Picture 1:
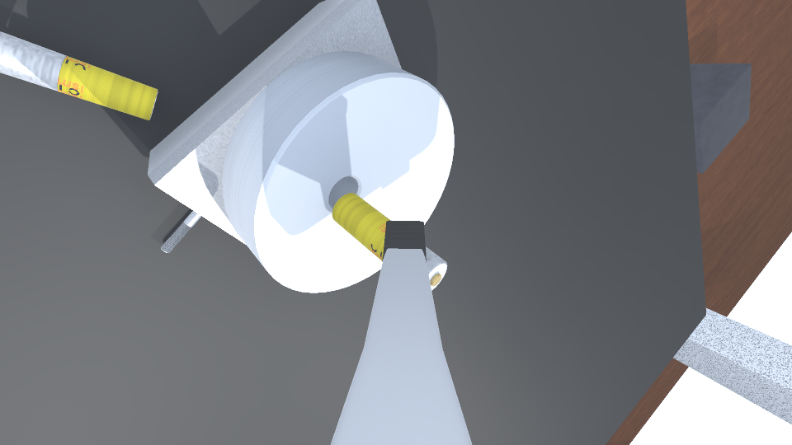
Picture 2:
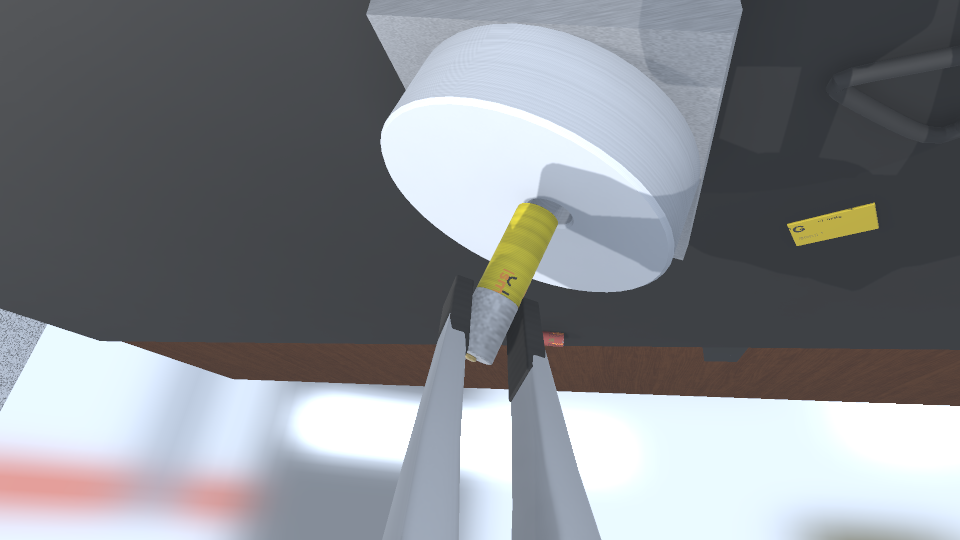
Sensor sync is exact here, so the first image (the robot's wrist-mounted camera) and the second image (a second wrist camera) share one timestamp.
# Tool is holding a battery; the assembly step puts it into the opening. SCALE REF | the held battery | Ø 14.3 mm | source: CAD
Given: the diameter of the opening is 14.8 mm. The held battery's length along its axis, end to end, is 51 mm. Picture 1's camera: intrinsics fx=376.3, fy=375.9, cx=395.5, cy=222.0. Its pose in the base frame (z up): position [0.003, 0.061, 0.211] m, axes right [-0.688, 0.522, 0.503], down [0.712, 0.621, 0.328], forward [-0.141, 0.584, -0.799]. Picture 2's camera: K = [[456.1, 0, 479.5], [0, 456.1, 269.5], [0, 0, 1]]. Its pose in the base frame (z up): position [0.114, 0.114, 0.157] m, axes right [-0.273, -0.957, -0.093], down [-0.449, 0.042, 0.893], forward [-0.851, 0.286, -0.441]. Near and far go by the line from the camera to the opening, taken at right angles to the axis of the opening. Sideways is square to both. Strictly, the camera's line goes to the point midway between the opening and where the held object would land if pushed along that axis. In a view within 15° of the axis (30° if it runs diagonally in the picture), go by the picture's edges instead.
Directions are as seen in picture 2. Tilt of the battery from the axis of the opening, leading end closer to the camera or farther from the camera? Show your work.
Leading end at (538, 214)
50 mm back along its center line: (469, 354)
If it were straight, that would be at (471, 354)
The difference has a component of 1.0 px farther from the camera
At about 0.5 px/mm, that's 1.0 / 0.5 = 2.0 mm
Its rear end leans asin(2.0 / 50) = 2° that way, so its leading end points closer to the camera
Answer: Closer
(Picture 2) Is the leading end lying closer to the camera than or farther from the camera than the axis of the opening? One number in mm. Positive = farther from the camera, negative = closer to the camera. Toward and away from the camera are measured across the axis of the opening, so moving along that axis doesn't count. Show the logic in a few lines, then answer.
Picture 2: leading end at (538, 214), opening at (549, 214)
Picture 1: leading end at (345, 207), opening at (345, 193)
Let g be the gap along the axis, d the offset away from picture 2's camera, and s the offset to the right in picture 2
s ≈ -3.4 mm
In picture 2 it looks 1.8 mm out along the axis: 0.88 g + 0.47 d + 0.01 s = 1.8
In picture 1 it looks 4.5 mm across the axis (down is positive): -0.87 d - 0.5 s = 4.5
Solving: g = 3.8 mm, d = -3.2 mm
Answer: -3.2
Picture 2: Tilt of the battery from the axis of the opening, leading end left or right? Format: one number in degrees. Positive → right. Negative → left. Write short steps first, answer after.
Leading end at (538, 214)
50 mm back along its center line: (469, 354)
If it were straight, that would be at (471, 354)
The difference has a component of 1.9 px left
At about 3.43 px/mm, that's 1.9 / 3.43 = 0.6 mm
Its rear end leans asin(0.6 / 50) = 1° that way, so its leading end points right
Answer: 1
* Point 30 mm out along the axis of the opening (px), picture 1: (392, 232)
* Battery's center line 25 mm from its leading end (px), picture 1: (386, 239)
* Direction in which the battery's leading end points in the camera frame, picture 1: [-0.69, -0.51, 0.52]
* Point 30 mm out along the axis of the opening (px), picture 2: (513, 292)
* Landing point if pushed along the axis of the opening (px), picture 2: (542, 205)
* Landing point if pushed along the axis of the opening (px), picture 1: (340, 203)
